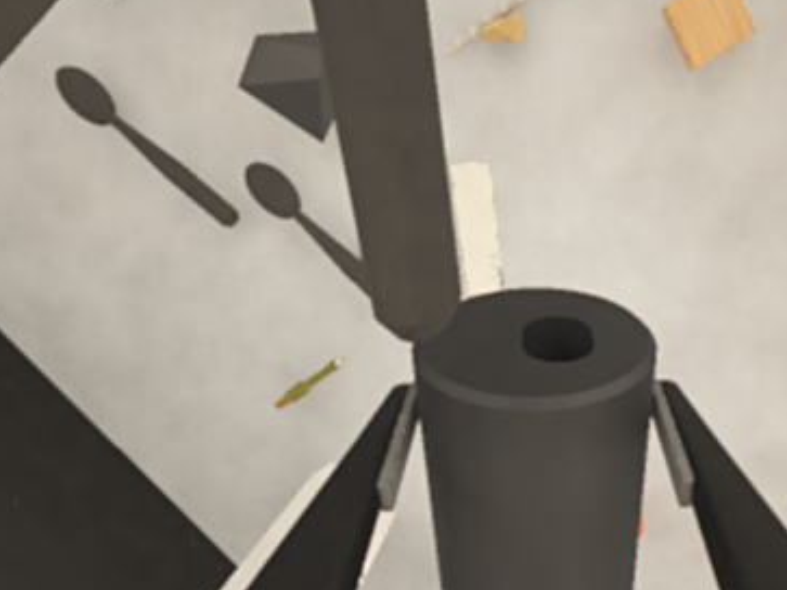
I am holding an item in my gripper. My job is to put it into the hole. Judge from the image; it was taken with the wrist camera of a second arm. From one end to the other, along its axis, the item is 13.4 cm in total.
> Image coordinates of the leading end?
(423, 328)
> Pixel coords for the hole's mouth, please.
(557, 337)
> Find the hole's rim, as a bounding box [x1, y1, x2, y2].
[521, 316, 594, 362]
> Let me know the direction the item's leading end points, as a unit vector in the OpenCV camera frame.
[0.04, 0.87, 0.49]
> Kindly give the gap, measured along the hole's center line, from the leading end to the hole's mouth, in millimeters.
13.0
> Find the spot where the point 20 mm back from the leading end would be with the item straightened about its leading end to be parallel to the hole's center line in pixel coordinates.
(407, 193)
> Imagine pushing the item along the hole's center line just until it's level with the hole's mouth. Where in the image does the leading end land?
(431, 402)
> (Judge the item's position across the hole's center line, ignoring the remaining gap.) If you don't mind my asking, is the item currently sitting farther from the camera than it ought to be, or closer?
closer
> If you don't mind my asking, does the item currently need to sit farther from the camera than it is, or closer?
farther
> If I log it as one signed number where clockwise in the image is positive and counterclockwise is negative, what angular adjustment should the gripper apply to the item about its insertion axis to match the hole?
-30°
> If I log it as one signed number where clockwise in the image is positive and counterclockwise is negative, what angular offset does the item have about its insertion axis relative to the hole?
30°
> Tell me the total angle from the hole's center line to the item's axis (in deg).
2
